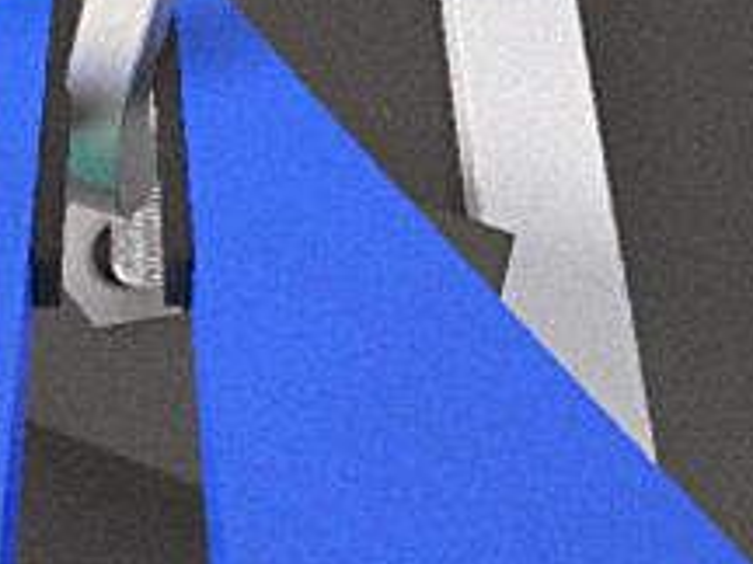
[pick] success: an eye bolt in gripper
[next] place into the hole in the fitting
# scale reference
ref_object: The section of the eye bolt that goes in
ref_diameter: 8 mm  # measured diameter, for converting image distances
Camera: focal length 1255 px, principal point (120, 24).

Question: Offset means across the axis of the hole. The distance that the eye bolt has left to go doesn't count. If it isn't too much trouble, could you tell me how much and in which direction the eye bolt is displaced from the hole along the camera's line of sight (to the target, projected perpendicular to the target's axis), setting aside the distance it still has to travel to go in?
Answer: 3.3 mm toward the camera

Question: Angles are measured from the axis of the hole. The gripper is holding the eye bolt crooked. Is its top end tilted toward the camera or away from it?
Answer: away

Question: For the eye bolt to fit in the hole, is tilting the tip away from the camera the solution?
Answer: Yes

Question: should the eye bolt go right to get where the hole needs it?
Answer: no

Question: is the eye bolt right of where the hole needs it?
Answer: yes

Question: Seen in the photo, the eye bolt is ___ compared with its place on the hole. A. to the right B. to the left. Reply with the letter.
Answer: A
